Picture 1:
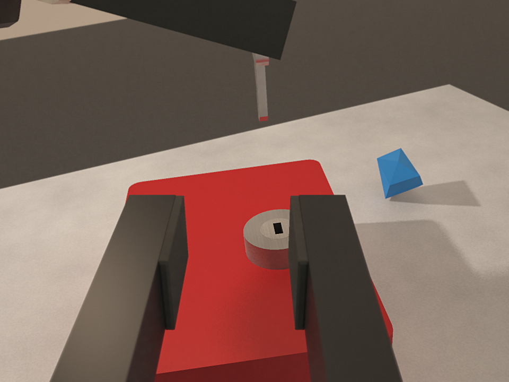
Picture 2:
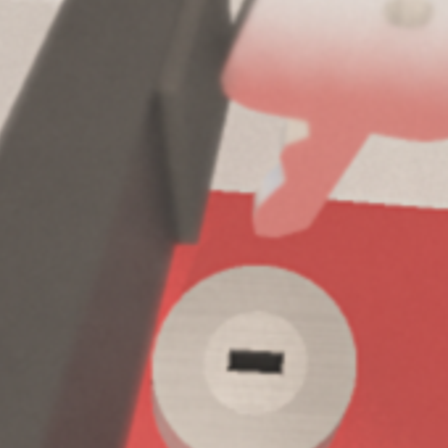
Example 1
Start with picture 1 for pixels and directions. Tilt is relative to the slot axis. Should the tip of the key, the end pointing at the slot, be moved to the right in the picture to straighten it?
Yes
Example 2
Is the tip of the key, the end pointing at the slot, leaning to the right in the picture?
No
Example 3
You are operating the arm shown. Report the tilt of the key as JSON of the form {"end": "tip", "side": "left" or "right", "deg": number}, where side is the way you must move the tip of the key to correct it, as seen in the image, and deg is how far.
{"end": "tip", "side": "right", "deg": 2}
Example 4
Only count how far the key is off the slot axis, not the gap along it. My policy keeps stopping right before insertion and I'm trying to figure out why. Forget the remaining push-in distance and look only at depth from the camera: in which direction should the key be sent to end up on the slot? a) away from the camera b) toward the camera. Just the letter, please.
b
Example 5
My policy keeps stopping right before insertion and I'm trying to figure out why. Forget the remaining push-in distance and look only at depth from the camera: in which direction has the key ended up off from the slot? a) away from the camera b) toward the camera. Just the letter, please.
a
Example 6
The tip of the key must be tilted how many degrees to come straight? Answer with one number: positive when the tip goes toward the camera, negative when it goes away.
+10°
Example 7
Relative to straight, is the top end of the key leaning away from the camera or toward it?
It leans 10 degrees toward the camera.
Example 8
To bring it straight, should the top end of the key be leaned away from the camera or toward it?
Lean it 10 degrees away from the camera.
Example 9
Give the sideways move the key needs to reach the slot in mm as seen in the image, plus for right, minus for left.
+1.5 mm
